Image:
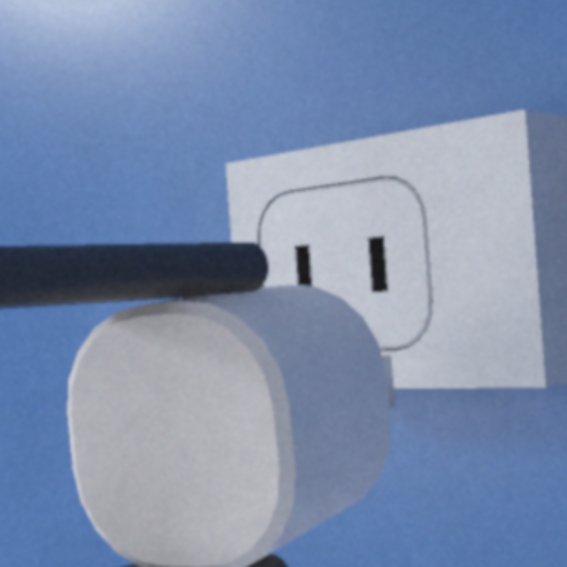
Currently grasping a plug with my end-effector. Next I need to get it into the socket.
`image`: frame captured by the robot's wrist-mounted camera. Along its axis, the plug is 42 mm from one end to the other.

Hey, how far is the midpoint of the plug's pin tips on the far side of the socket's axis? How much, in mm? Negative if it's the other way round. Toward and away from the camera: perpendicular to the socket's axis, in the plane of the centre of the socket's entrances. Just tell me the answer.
-9

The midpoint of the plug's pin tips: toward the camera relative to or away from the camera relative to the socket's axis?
toward

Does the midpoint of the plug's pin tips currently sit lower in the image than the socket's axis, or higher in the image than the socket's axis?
lower

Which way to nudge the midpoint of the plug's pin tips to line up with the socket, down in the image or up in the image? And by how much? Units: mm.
up, 15 mm

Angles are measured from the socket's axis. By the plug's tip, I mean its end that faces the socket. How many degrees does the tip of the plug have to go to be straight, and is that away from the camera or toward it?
15°, toward the camera

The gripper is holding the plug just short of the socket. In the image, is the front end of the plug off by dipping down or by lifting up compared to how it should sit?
up

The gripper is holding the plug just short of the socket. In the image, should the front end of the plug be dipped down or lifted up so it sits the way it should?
down

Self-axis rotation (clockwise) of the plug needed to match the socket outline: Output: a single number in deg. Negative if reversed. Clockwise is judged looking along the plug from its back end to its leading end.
0
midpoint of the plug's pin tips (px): x=340, y=382
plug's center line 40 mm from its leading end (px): x=182, y=437
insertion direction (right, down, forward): [0.69, -0.04, 0.72]
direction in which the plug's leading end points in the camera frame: [0.48, -0.07, 0.87]
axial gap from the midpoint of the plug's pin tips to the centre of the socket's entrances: 14 mm
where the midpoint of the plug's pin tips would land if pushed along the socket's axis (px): x=405, y=372
